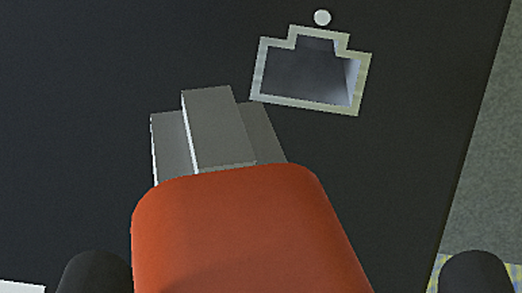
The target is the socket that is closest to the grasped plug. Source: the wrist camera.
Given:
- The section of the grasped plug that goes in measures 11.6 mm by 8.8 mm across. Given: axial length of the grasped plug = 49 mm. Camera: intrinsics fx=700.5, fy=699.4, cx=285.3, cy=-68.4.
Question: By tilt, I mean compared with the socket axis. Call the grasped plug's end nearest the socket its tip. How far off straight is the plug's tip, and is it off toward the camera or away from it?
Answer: 4.1°, away from the camera
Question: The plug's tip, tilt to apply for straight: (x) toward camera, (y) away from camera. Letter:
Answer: x
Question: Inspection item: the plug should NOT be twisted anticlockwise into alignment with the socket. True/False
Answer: True
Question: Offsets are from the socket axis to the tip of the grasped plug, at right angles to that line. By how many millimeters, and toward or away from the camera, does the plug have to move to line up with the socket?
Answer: 0.9 mm away from the camera.
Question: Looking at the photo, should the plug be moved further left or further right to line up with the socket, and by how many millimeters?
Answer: Further right, 11.4 mm
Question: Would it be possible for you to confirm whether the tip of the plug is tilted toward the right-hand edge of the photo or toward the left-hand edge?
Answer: It is tilted toward the left-hand edge.
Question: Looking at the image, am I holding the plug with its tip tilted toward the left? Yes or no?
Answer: Yes
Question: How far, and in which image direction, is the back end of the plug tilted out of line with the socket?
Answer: 13.3° to the right
